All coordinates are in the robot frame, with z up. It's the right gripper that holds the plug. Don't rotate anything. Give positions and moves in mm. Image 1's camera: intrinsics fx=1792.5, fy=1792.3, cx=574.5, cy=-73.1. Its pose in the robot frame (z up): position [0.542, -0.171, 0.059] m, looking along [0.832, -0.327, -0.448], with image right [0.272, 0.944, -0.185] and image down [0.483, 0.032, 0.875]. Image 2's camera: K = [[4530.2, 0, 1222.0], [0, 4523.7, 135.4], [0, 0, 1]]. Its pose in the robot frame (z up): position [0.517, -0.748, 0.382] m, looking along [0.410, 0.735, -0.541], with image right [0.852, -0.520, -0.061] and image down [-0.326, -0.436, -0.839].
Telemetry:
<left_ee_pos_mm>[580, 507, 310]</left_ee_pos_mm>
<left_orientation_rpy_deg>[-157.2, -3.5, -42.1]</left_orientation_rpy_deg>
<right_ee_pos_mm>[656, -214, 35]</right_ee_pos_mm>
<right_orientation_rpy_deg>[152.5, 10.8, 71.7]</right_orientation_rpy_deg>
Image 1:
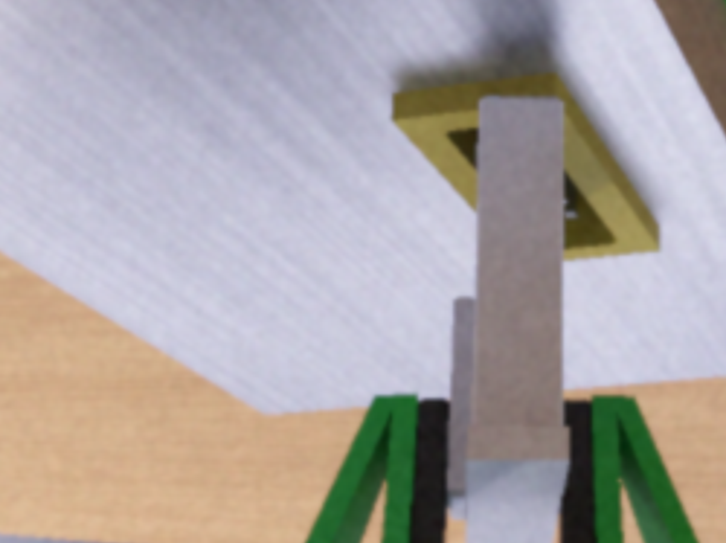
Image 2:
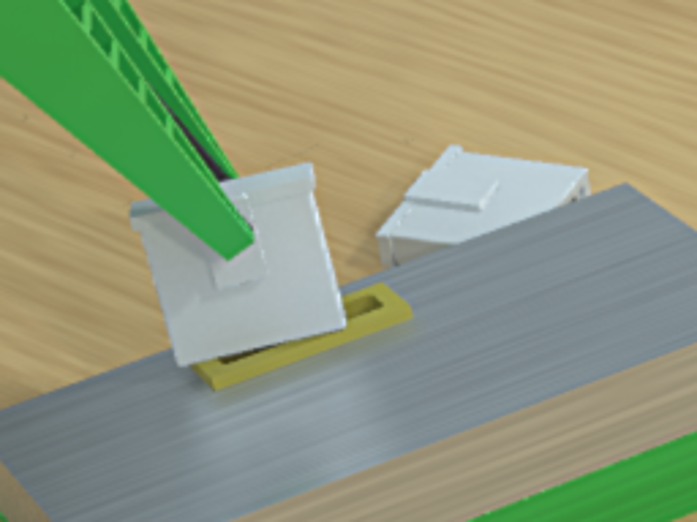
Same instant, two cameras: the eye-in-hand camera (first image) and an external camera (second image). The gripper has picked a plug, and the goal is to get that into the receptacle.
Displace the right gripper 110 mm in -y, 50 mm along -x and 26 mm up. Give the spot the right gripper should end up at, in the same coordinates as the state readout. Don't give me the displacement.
[606, -324, 61]
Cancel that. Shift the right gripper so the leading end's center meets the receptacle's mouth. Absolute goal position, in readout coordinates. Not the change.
[661, -214, 35]
